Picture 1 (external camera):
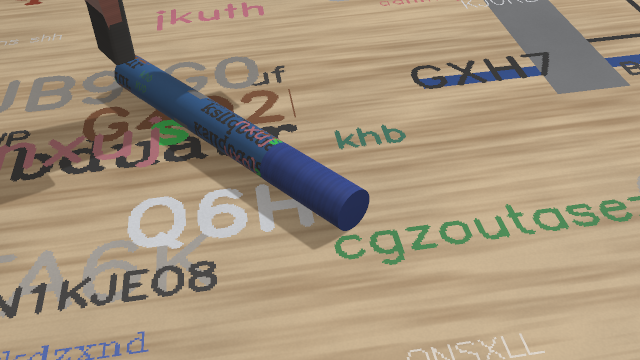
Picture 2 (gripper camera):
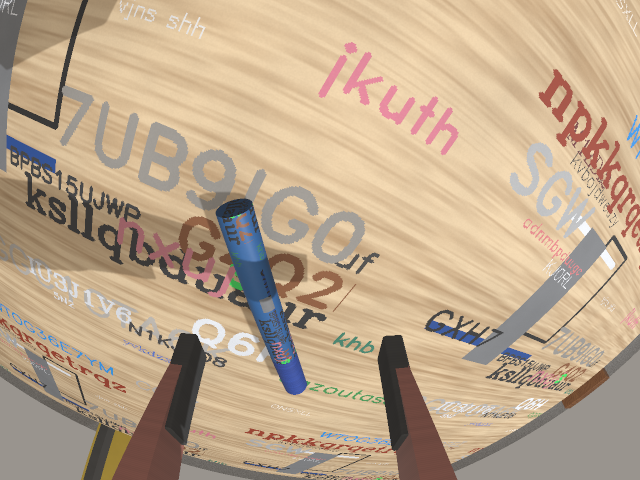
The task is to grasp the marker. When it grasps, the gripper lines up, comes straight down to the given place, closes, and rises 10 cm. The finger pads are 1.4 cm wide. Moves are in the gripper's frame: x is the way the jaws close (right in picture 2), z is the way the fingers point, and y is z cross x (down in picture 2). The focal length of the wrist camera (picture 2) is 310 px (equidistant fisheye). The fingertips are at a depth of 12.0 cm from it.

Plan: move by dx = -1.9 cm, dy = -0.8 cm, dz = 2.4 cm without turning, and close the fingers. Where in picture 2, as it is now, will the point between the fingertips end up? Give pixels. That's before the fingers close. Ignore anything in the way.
[249, 294]

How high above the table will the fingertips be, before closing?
1.9 cm

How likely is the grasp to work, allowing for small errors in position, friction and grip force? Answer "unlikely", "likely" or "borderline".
unlikely

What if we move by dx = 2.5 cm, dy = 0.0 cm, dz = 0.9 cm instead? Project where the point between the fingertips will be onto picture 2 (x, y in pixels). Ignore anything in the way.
[348, 333]

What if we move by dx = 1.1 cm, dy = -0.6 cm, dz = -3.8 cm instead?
[316, 431]

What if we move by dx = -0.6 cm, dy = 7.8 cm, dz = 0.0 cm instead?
[288, 422]

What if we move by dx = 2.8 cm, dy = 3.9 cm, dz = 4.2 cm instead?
[344, 330]

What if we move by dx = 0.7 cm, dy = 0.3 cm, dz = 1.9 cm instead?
[307, 321]

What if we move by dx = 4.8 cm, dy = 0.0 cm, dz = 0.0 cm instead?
[404, 346]

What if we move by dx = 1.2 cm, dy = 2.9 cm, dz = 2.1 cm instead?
[317, 349]

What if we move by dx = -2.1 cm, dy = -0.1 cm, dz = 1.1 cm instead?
[241, 326]
